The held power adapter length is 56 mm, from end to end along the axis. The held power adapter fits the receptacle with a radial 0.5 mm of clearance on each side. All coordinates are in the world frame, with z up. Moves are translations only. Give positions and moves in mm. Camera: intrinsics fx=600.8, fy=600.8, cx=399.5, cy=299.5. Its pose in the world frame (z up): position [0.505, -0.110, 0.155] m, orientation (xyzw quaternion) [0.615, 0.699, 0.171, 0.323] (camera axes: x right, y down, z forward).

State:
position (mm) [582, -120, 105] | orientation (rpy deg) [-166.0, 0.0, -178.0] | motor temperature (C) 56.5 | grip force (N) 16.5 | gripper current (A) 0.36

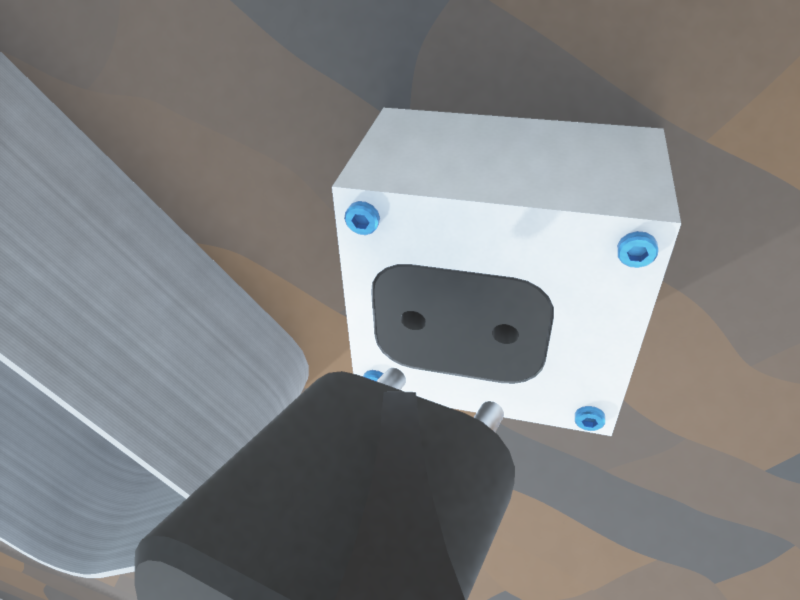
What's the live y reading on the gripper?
-120 mm
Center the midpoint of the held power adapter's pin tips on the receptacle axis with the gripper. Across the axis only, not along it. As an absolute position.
[582, -120, 105]
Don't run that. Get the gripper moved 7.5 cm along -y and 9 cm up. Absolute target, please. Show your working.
Now at [582, -120, 105]
Move by [0, -75, 90]
x: 582 + 0 = 582
y: -120 - 75 = -195
z: 105 + 90 = 195
Answer: [582, -195, 195]
